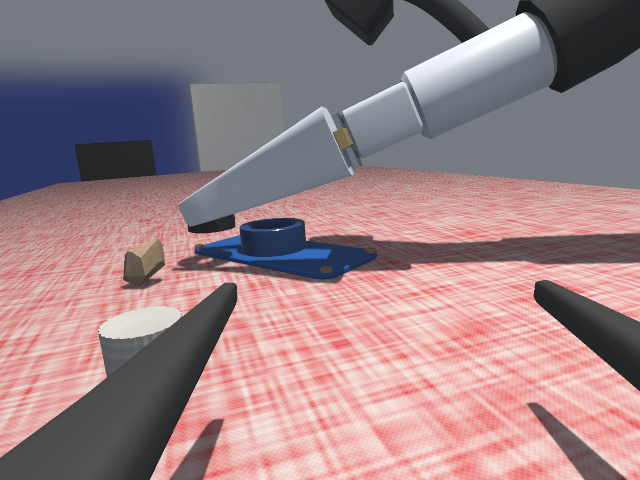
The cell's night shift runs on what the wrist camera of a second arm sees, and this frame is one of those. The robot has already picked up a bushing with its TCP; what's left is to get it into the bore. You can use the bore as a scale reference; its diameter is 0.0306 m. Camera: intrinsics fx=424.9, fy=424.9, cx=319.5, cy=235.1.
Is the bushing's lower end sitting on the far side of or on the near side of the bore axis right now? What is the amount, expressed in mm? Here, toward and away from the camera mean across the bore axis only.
Unclear from this view: probably between 17.0 mm to the near side and 3.0 mm to the near side. A closer look or another angle would help.
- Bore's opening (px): [272, 223]
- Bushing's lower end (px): [212, 228]
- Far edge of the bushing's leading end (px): [213, 224]
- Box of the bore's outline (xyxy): [249, 219, 294, 228]
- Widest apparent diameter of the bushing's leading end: 48 px
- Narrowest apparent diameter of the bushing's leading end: 8 px
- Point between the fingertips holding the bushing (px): [196, 210]
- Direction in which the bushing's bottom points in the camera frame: [0.06, 0.97, 0.22]
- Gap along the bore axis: 2.3 mm
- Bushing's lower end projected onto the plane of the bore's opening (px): [212, 231]
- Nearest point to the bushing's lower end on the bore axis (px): [271, 220]
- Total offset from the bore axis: 40.3 mm
